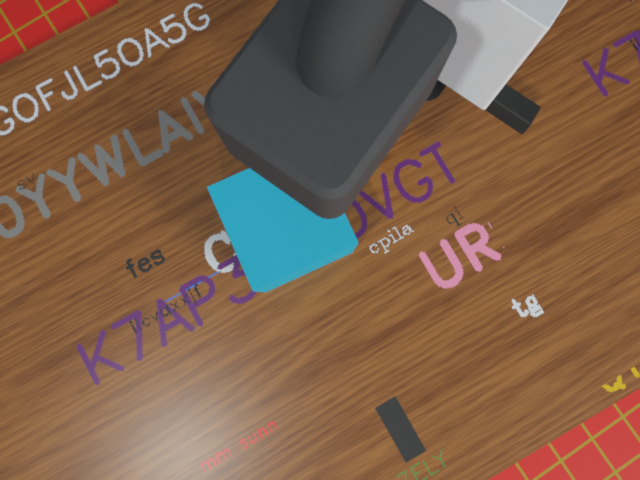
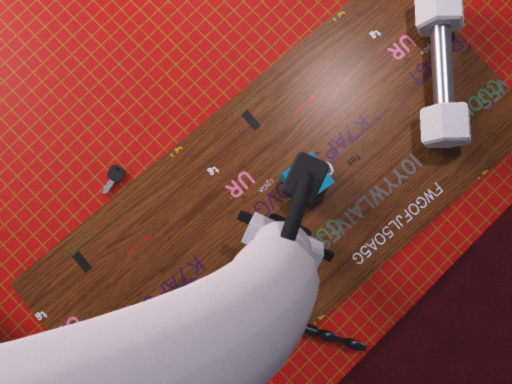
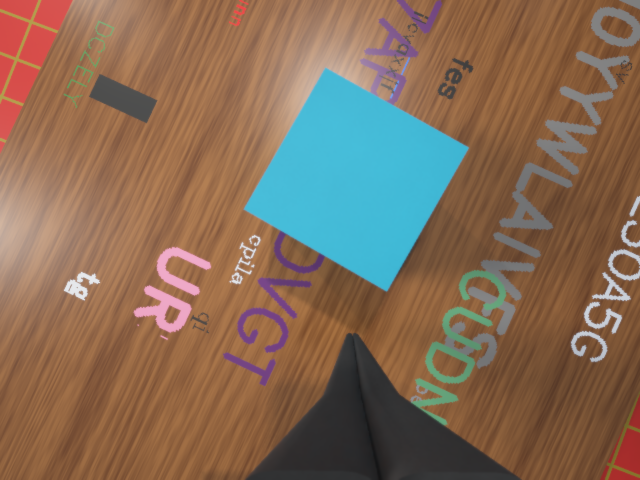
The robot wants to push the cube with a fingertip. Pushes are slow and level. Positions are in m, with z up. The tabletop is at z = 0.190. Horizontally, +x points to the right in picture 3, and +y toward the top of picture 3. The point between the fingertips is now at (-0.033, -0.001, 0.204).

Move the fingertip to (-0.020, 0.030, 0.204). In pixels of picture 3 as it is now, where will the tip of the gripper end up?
(386, 248)

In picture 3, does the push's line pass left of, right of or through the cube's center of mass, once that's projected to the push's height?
Right of it

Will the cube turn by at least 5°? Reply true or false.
true
